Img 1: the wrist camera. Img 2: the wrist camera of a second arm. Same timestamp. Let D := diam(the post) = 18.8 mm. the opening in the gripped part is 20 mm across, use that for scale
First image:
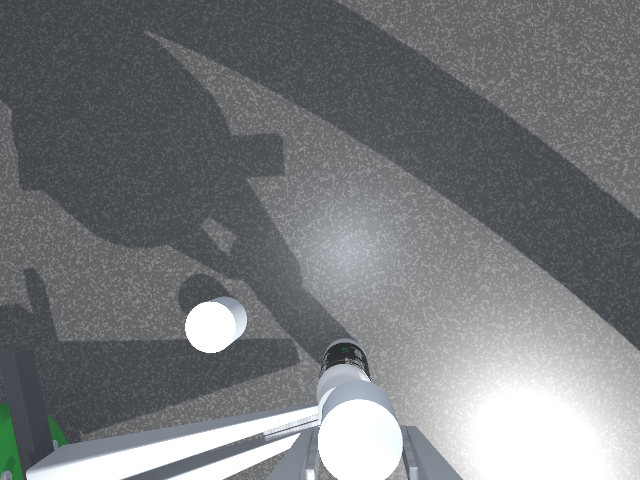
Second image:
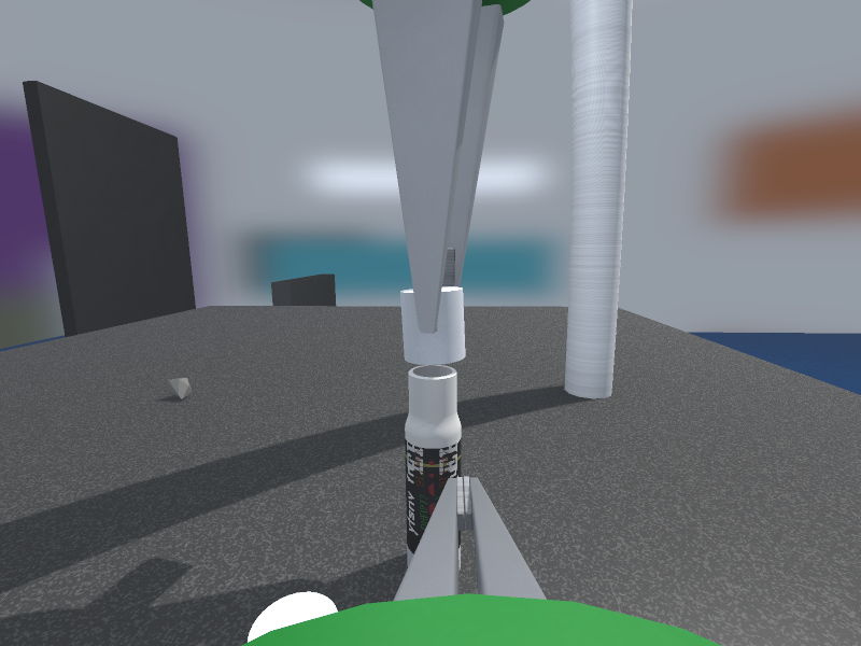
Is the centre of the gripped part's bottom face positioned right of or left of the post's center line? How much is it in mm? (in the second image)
Right, 1 mm
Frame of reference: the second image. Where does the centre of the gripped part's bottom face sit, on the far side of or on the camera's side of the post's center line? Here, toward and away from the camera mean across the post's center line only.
Far side
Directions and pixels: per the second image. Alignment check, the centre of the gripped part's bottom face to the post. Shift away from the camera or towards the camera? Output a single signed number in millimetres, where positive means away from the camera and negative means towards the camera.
-5
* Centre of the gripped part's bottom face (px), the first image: (358, 415)
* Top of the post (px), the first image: (344, 413)
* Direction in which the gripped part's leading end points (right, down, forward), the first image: [0.06, 0.07, 1.00]
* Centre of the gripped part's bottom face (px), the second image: (435, 357)
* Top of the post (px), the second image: (432, 371)
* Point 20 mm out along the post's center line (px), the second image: (432, 320)
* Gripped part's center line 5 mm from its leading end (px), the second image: (434, 345)
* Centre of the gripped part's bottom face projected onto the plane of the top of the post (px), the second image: (435, 367)
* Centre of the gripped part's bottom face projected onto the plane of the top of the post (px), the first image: (358, 411)
